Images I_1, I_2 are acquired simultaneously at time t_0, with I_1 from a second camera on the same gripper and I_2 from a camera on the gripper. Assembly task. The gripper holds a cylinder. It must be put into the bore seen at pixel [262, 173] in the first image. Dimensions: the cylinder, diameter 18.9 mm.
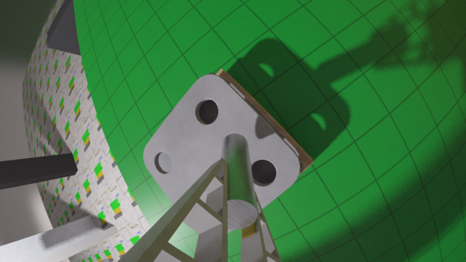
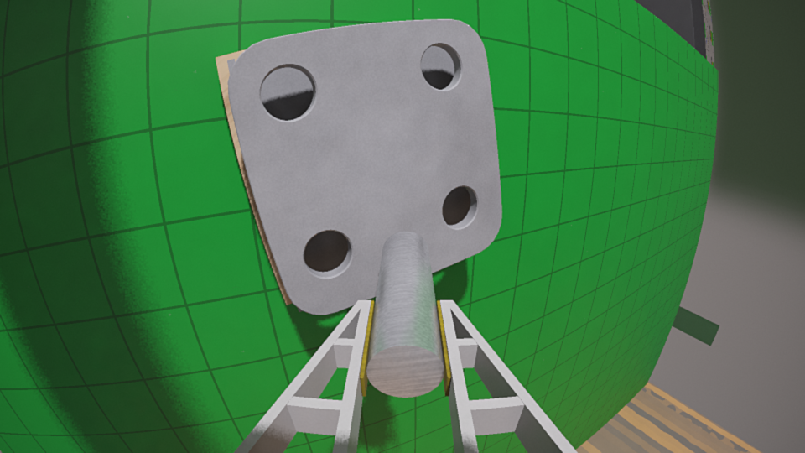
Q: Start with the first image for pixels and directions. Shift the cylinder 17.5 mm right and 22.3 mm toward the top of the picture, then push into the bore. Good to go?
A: Not yet. That move goes the wrong way. Tilt the cylinder's tail end 17° left and 20° toward the top of the picture, pivoting on its leading end. Move the cylinder 17.5 mm right and 22.3 mm toward the bottom of the picture. Then push it straight in.
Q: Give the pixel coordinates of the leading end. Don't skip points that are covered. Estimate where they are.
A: (234, 145)
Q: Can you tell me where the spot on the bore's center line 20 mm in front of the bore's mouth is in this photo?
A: (257, 180)
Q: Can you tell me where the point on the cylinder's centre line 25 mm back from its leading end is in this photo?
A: (234, 164)
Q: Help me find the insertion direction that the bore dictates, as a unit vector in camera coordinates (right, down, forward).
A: [0.32, -0.02, 0.95]
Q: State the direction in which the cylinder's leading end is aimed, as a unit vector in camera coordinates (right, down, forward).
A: [0.00, -0.36, 0.93]
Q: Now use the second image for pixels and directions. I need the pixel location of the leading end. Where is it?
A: (405, 252)
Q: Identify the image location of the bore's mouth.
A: (328, 254)
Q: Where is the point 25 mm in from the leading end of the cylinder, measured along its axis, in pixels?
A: (405, 284)
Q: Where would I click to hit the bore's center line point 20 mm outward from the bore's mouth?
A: (342, 274)
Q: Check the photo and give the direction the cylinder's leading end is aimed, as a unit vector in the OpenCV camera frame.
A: [0.00, -0.36, 0.93]
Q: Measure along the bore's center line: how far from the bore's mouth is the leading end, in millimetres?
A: 15.5 mm
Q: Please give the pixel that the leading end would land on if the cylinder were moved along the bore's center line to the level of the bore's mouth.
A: (389, 240)
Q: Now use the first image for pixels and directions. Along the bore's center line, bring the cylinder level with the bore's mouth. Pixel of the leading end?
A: (241, 143)
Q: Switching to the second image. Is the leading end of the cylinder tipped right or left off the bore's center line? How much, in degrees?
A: 27° right
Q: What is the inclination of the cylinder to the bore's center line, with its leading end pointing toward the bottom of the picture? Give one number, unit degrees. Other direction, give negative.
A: -3
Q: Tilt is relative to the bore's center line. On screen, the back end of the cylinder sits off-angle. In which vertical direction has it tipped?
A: Down
